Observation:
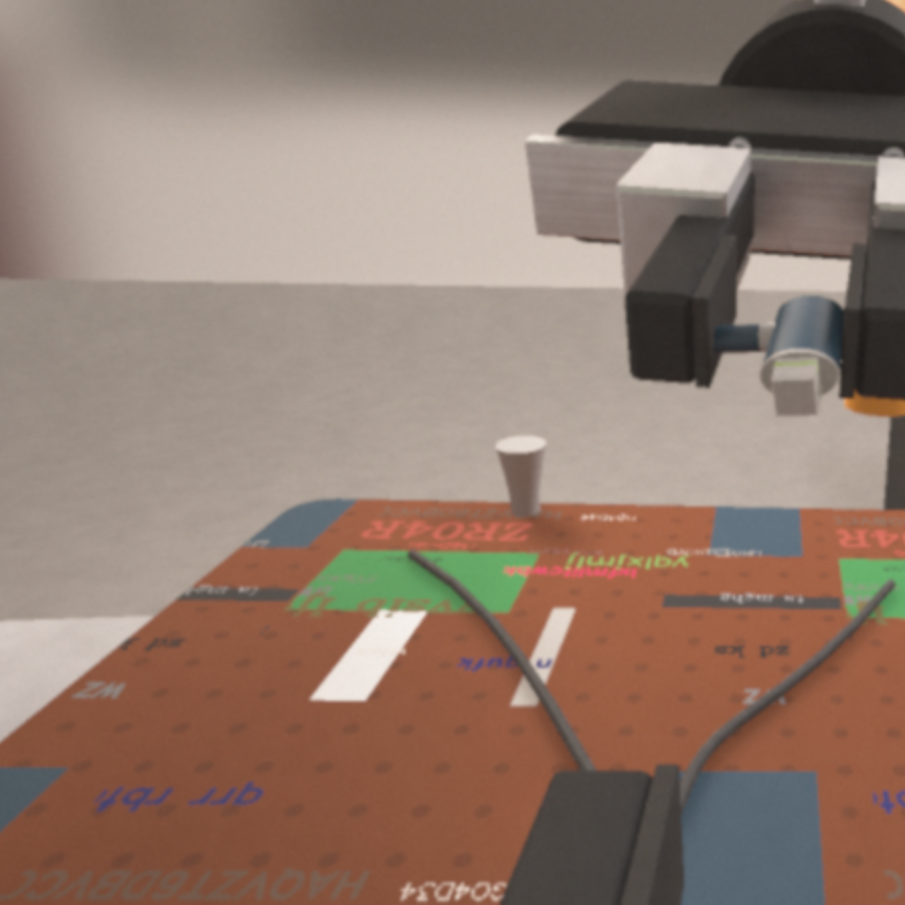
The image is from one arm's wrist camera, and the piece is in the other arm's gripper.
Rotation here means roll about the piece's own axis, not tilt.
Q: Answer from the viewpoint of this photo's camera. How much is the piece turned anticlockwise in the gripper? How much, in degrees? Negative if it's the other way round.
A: 7.4
